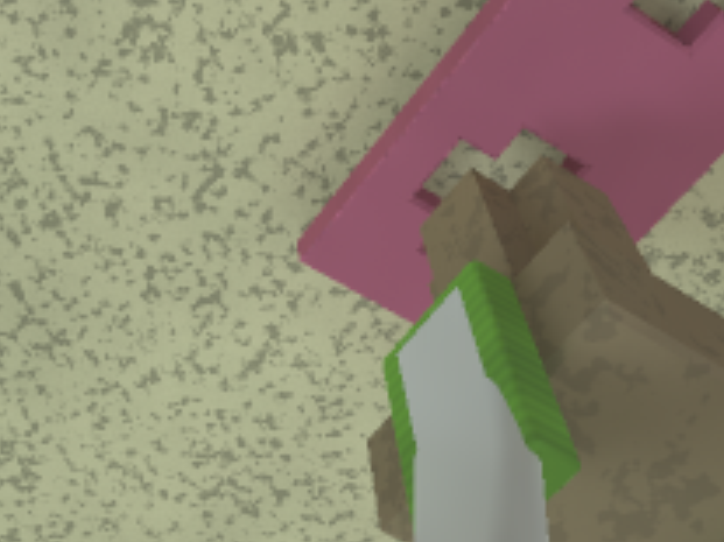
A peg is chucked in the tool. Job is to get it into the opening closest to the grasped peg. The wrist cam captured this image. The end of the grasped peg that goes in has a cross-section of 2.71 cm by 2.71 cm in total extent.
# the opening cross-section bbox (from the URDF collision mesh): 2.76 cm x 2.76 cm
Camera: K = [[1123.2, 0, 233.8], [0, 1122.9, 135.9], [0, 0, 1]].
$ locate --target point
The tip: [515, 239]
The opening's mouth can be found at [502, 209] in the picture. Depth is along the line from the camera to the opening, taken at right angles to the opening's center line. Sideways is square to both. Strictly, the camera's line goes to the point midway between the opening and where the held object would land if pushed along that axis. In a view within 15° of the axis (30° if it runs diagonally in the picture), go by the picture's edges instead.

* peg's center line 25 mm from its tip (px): [557, 341]
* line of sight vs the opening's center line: 33.4°
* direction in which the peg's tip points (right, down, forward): [0.00, -0.46, 0.89]
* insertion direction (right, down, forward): [0.00, -0.46, 0.89]
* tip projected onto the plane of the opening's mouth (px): [488, 174]
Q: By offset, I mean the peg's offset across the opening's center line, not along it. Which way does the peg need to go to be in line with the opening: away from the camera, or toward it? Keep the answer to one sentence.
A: It needs to go away from the camera.
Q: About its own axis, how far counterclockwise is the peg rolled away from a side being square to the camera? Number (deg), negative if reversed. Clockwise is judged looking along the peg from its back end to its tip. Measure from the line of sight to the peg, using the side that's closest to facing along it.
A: +32.1
